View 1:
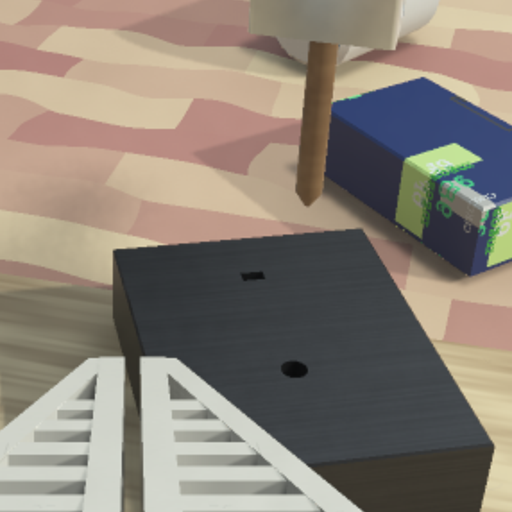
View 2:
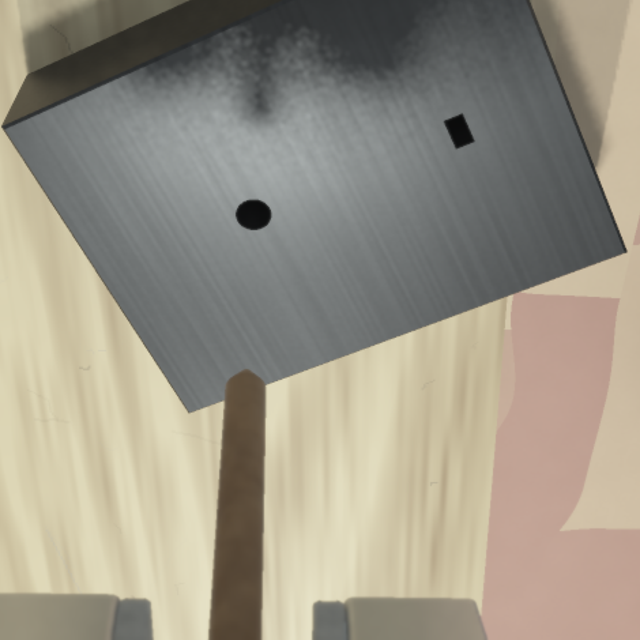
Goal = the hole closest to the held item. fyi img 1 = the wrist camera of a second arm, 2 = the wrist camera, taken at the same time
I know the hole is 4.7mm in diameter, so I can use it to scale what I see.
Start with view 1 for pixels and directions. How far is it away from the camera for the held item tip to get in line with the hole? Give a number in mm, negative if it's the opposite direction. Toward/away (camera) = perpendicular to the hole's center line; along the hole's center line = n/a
0.0
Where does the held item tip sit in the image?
(307, 204)
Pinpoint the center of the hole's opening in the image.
(294, 369)
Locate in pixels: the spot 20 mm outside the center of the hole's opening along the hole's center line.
(304, 273)
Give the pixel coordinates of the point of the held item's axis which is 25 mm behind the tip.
(322, 57)
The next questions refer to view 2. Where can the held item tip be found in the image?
(246, 373)
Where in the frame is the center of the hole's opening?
(253, 214)
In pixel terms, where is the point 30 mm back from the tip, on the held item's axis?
(236, 615)
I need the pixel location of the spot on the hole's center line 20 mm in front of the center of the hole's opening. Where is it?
(249, 305)
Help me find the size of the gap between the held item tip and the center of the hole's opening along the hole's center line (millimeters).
32.9 mm
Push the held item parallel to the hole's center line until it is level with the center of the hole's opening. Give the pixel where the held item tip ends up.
(253, 210)
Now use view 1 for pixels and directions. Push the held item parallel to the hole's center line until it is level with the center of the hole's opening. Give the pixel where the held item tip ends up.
(290, 368)
